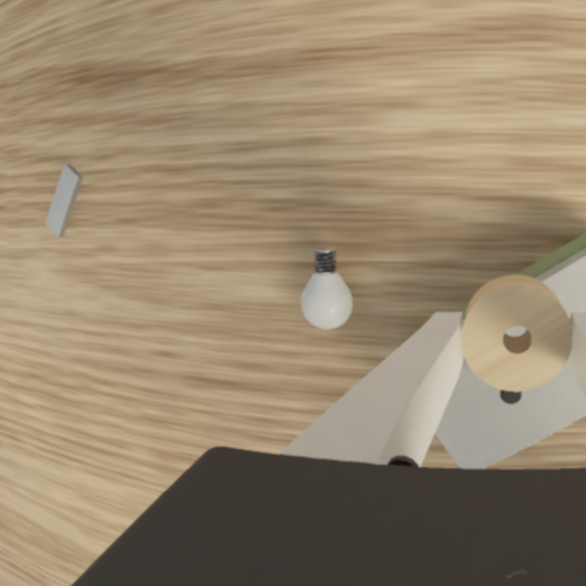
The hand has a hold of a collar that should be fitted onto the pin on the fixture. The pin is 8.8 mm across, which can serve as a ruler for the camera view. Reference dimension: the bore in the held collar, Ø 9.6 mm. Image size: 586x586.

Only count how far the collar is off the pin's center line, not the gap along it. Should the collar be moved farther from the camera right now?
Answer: Yes
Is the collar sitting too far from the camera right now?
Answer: No
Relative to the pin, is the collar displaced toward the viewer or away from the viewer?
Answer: Toward the viewer
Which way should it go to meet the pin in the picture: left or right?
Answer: Left
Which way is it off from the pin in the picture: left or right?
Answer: Right
